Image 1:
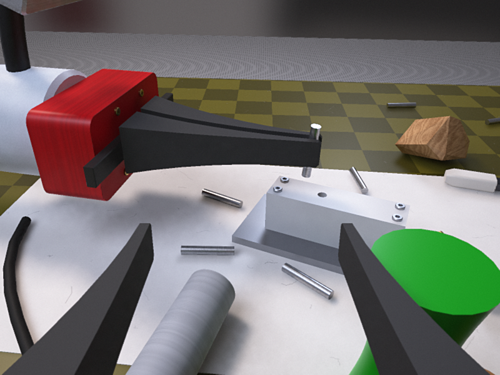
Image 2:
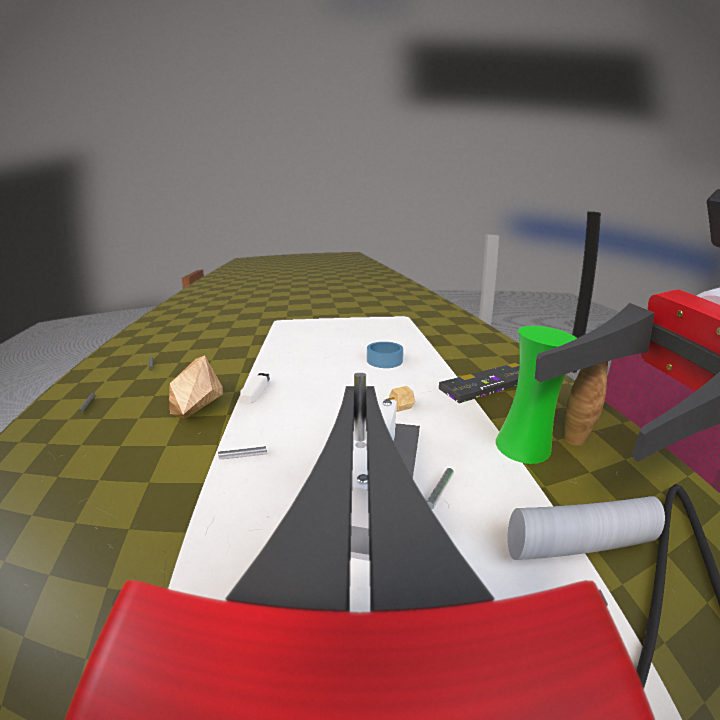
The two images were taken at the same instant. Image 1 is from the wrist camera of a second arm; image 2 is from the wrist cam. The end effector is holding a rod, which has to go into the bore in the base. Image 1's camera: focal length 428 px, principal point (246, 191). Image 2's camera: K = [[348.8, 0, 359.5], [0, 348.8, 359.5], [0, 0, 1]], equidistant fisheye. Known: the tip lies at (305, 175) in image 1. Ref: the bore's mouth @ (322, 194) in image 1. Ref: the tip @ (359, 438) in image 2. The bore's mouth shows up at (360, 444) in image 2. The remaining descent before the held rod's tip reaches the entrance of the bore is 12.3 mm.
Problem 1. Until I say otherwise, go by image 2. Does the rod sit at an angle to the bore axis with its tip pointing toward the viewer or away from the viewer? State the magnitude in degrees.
toward, 5°
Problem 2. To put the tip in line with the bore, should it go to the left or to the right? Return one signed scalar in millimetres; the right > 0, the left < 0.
0.4
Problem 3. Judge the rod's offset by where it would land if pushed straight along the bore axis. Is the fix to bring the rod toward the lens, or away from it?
Away from the lens, 11.4 mm.
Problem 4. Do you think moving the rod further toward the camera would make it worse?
Yes
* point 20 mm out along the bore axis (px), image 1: (325, 166)
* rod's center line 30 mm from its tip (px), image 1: (314, 131)
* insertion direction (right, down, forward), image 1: [-0.01, 0.85, 0.52]
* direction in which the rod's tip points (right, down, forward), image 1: [-0.10, 0.84, 0.54]
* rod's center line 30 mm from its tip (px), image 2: (360, 381)
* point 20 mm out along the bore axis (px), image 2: (360, 413)
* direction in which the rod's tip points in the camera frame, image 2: [0.00, 0.95, 0.30]
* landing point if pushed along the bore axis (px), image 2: (359, 458)
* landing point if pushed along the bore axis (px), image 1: (304, 192)
